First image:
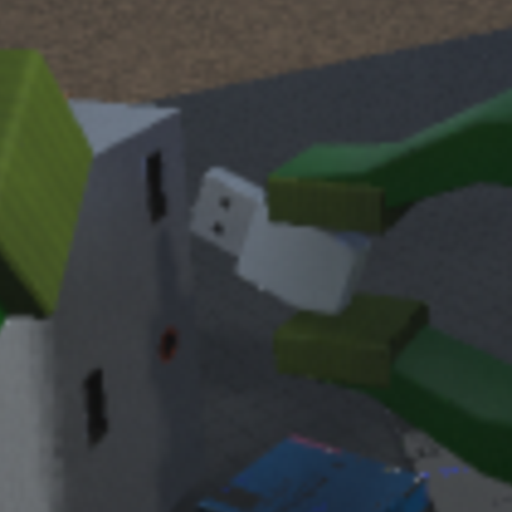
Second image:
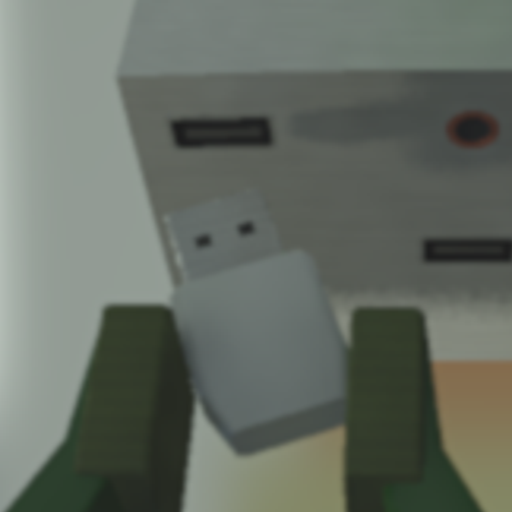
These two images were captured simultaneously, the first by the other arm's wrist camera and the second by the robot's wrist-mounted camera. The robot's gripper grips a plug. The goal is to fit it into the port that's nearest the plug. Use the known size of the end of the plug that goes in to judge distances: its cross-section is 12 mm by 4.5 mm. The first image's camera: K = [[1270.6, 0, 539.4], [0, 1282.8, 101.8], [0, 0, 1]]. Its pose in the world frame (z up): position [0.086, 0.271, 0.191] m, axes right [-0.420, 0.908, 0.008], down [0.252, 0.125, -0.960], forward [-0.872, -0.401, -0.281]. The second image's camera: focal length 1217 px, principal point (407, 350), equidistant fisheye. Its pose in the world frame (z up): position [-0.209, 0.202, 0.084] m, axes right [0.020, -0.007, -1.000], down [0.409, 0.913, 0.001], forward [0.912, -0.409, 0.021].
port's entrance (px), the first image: (155, 187)
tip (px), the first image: (202, 197)
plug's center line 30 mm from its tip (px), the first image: (345, 274)
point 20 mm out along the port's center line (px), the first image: (255, 197)
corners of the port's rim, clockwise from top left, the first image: (145, 158), (160, 149), (166, 214), (150, 225)
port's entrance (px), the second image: (221, 132)
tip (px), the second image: (214, 210)
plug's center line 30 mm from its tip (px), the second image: (287, 415)
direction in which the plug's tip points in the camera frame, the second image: [-0.35, -0.80, 0.48]
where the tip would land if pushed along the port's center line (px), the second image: (223, 146)
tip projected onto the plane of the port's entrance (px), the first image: (148, 191)
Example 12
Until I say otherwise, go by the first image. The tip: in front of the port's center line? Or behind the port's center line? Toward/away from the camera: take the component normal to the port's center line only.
in front
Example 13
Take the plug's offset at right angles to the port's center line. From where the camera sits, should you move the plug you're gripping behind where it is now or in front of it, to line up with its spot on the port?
Behind
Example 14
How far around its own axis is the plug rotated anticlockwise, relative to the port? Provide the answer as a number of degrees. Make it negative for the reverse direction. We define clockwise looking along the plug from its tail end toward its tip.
-1.3
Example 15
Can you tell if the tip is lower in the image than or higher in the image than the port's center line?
lower
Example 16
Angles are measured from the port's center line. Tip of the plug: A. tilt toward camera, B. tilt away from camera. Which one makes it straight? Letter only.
B
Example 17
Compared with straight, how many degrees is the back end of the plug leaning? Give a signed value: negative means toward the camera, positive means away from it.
+5.2°
